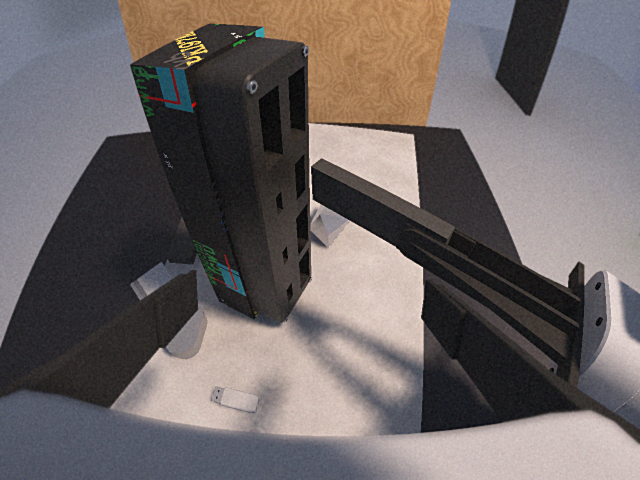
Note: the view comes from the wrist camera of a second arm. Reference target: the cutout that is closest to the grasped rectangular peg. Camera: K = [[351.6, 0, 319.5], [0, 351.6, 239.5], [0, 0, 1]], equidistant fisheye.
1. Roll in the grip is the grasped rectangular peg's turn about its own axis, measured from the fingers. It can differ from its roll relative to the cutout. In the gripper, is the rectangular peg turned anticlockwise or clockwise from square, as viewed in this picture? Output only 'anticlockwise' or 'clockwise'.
anticlockwise
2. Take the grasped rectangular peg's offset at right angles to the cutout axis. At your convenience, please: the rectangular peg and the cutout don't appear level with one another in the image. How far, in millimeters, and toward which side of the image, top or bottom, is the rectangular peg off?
Toward the top, 2.4 mm
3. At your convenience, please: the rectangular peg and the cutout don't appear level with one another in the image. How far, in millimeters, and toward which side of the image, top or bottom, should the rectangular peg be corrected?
Toward the bottom, 2.4 mm
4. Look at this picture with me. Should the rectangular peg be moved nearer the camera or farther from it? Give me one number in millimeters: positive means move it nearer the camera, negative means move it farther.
+5.7 mm
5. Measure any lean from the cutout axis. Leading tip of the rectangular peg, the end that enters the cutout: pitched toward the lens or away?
Away
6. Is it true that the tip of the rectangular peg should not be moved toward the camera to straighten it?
No
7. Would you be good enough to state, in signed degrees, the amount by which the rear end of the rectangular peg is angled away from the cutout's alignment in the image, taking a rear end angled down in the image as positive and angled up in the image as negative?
+8°
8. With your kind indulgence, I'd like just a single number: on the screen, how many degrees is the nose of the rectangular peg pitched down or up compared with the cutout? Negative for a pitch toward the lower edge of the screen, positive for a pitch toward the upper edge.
+8°
